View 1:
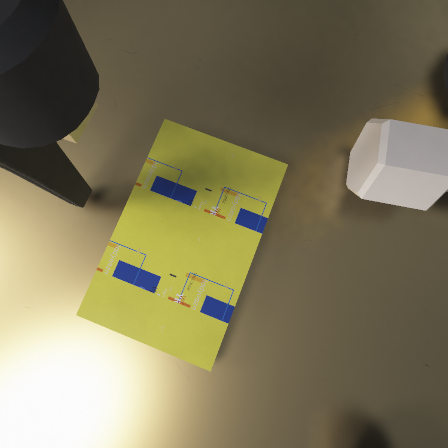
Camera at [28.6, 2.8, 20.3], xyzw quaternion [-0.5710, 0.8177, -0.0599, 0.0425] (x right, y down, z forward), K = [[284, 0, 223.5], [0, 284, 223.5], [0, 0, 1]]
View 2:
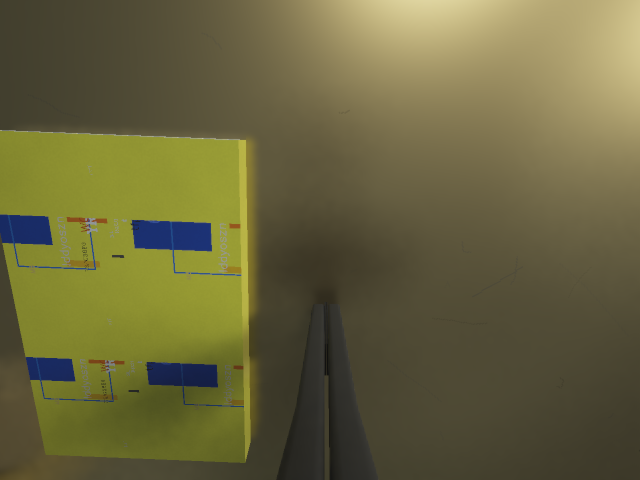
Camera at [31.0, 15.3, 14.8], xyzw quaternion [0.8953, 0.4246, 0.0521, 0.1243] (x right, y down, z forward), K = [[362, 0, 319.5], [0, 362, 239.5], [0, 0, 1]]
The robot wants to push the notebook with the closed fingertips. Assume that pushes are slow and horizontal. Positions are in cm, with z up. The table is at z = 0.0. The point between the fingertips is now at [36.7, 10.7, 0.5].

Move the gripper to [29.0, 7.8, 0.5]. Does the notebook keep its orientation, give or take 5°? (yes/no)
no

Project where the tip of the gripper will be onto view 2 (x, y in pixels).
[150, 223]
